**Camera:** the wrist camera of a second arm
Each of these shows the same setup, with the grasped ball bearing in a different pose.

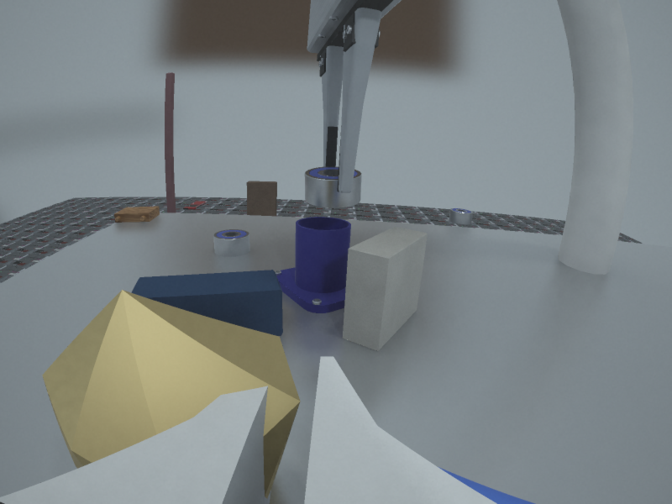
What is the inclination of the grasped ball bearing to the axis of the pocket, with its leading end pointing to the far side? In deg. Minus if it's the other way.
8
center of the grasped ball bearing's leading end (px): (332, 198)

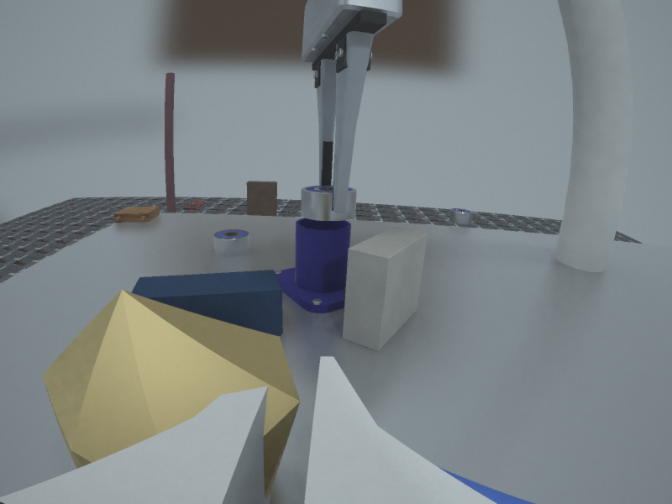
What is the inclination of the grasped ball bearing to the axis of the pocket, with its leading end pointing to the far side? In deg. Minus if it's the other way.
-1
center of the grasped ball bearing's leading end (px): (328, 214)

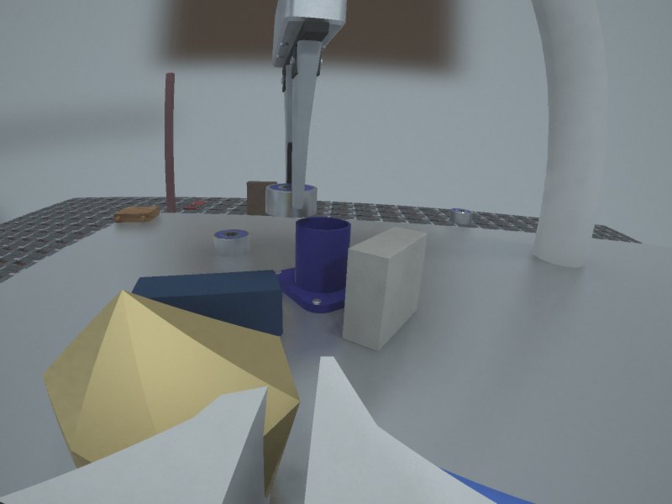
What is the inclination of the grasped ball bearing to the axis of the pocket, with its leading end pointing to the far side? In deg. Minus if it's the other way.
1
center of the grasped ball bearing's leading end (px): (290, 211)

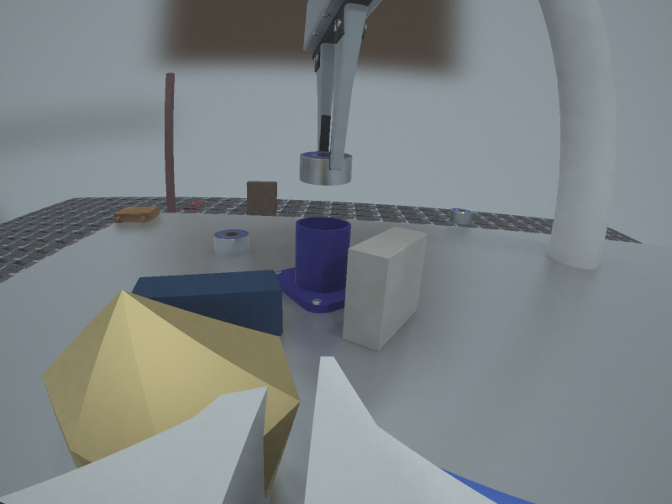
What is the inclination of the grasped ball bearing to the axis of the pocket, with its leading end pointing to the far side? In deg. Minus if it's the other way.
6
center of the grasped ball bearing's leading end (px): (325, 179)

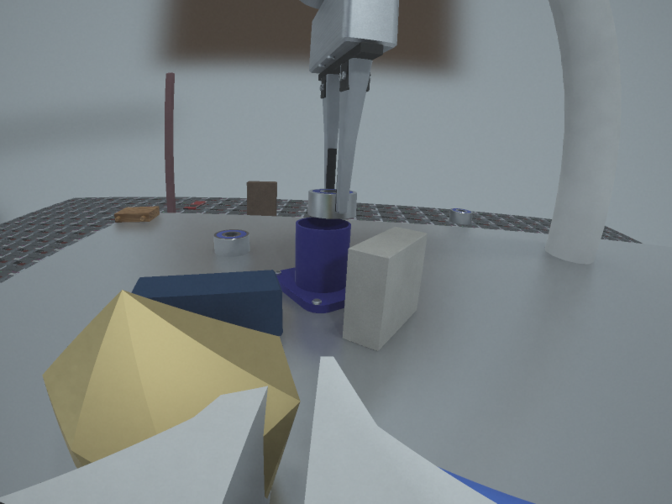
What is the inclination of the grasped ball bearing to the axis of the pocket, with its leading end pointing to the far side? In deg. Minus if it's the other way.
-2
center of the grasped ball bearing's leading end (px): (331, 214)

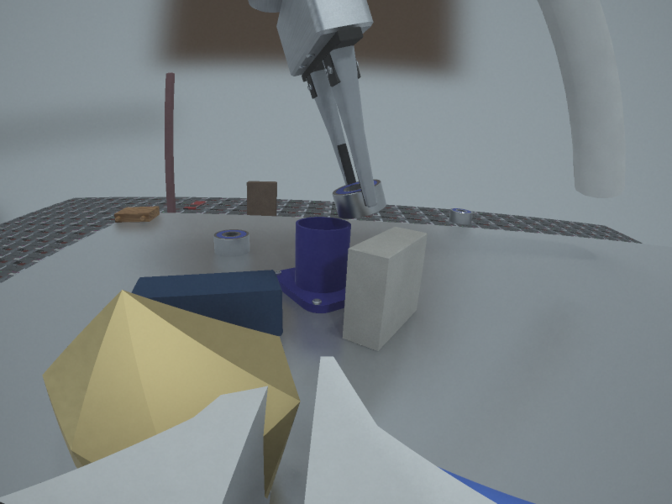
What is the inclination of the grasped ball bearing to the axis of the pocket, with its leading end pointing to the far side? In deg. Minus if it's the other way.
4
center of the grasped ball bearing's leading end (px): (362, 209)

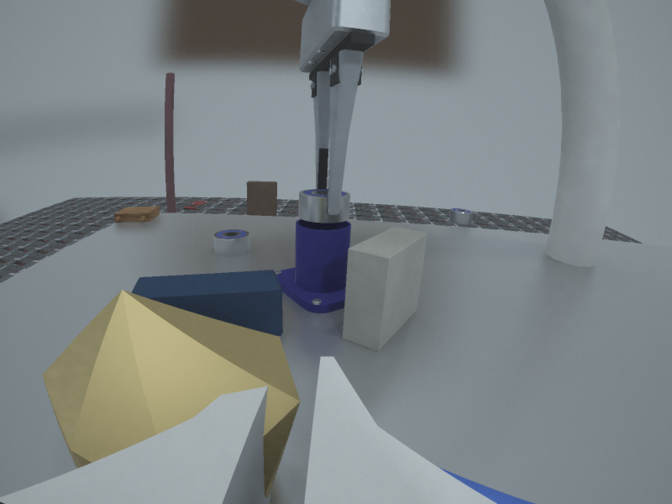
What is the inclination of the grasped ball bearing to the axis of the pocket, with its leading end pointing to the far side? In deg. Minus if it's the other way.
0
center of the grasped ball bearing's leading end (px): (323, 216)
